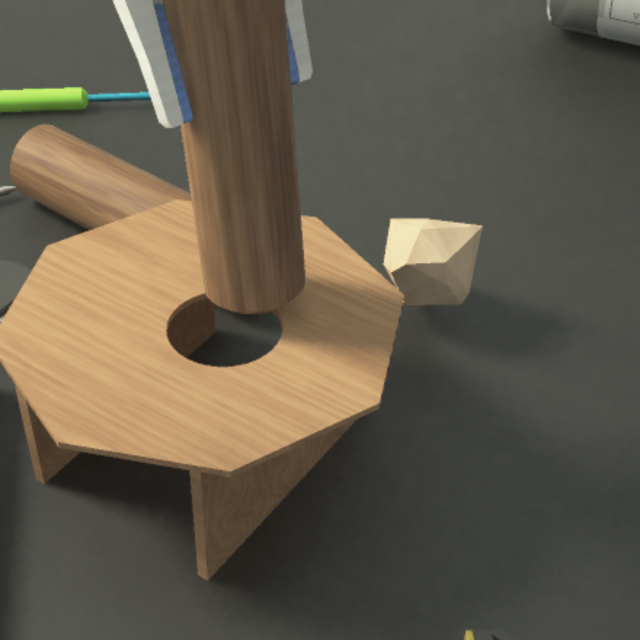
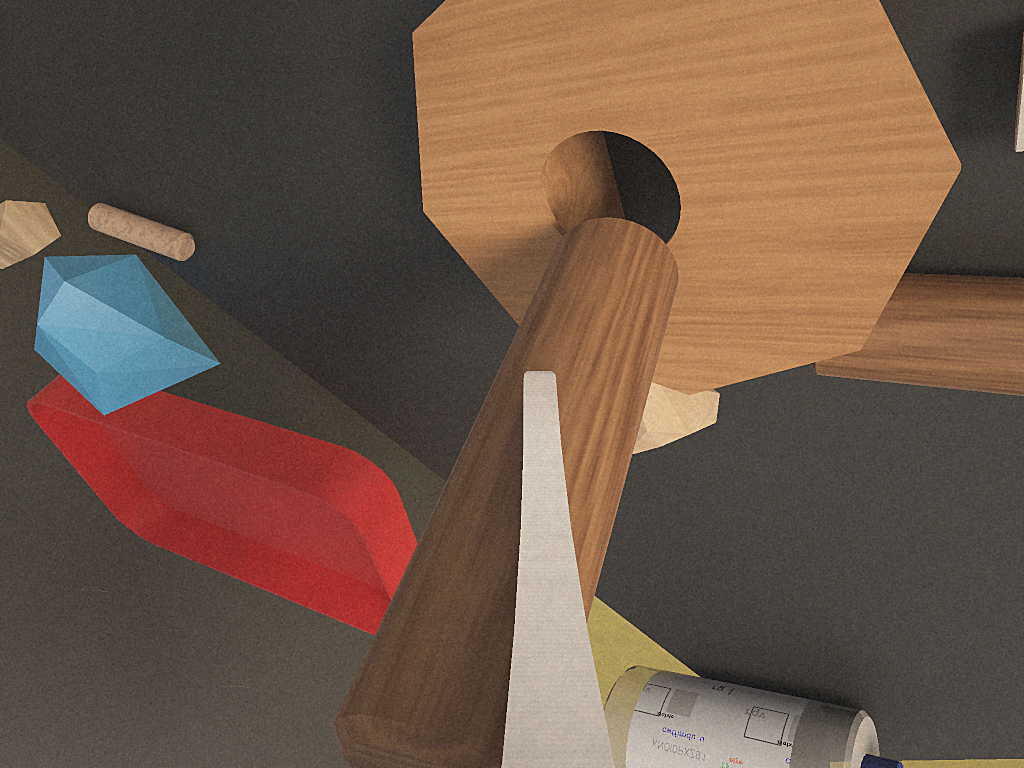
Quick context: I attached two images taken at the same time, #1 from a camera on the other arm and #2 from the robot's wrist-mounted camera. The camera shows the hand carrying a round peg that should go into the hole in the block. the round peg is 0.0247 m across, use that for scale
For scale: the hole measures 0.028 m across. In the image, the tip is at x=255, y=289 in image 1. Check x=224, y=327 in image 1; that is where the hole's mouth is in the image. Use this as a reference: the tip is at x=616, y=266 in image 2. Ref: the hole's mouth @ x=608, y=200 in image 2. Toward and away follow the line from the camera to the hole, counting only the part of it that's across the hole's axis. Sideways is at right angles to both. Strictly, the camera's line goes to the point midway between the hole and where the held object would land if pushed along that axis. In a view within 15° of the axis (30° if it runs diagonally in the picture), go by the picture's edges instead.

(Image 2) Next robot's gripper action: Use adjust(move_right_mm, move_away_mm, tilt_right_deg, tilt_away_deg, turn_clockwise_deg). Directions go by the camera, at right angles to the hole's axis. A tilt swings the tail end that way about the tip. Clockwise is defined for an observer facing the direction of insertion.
adjust(-8.0, -9.7, -6, 3, 0)
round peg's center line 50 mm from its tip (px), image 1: x=234, y=93
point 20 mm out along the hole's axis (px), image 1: x=221, y=260
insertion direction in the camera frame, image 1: [0.02, 0.68, 0.73]
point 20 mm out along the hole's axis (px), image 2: x=568, y=261
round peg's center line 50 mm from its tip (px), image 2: x=546, y=459
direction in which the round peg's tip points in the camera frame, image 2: [0.31, -0.69, 0.65]
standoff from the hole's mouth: 3 mm
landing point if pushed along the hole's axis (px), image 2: x=622, y=256
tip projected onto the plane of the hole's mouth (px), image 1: x=255, y=300
